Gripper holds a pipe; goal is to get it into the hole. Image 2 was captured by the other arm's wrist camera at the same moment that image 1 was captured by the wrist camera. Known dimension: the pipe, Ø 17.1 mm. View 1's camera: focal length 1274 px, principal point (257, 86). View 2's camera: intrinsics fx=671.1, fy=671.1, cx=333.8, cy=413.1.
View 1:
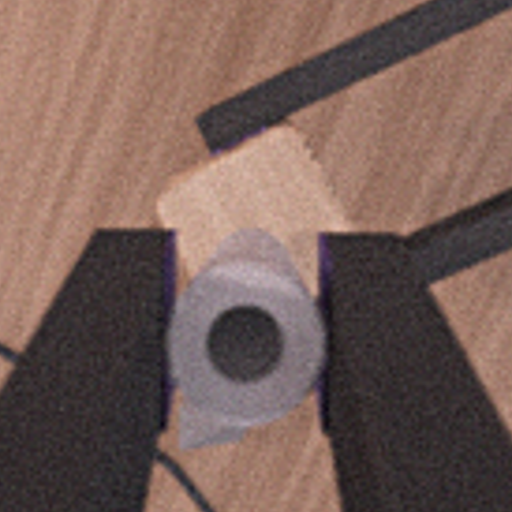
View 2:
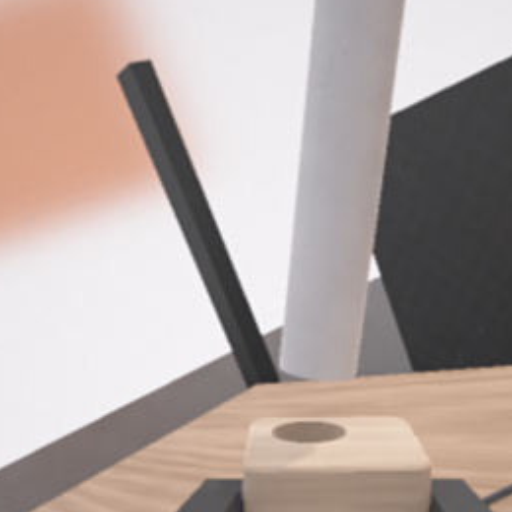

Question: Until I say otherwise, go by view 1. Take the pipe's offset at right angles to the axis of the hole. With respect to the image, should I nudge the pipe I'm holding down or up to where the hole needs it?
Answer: down
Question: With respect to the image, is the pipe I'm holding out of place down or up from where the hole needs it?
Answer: up
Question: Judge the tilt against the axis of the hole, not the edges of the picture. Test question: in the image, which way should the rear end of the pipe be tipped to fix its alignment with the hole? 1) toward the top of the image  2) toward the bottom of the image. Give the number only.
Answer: 2
